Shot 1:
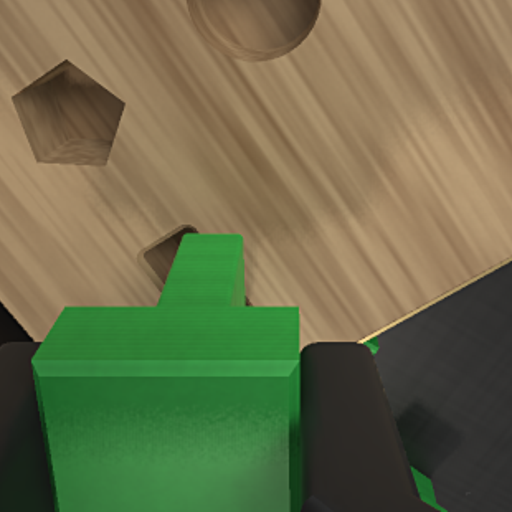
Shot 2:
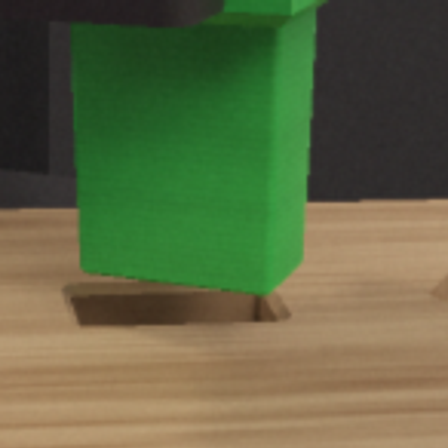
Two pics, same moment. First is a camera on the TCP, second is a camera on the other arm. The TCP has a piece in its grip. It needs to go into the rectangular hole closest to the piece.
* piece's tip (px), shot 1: (215, 286)
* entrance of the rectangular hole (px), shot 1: (197, 286)
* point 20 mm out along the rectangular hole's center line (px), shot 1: (169, 369)
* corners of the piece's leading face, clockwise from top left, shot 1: (182, 232), (243, 232), (246, 336), (189, 336)
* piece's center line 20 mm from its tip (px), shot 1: (193, 381)
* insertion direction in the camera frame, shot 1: [0.02, -0.24, 0.97]
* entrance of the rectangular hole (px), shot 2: (174, 301)
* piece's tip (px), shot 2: (191, 269)
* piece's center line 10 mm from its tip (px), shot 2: (191, 151)
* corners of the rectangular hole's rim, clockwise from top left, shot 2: (69, 286), (260, 281), (283, 317), (81, 324)
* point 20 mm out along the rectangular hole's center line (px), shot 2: (186, 69)
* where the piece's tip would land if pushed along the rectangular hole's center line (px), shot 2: (187, 320)
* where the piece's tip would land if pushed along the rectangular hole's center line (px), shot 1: (219, 270)
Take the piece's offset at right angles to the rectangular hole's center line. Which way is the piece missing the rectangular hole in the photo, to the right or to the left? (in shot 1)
It's missing it to the right.
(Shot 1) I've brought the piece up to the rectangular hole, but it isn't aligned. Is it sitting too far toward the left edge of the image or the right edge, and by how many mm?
The right edge, 2.6 mm
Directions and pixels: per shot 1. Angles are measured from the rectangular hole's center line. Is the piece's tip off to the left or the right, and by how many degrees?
The left, 2°
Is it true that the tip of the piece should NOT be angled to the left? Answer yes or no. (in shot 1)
yes
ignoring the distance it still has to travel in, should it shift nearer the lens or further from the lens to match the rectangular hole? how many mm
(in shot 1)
further from the lens, 3.9 mm
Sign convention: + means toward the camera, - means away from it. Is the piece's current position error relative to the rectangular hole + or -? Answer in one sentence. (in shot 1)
The error is +.
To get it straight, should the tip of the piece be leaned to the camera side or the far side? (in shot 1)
Lean it 3° to the far side.
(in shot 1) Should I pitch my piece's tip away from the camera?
Yes.
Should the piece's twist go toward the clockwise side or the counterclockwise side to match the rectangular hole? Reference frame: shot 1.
counterclockwise
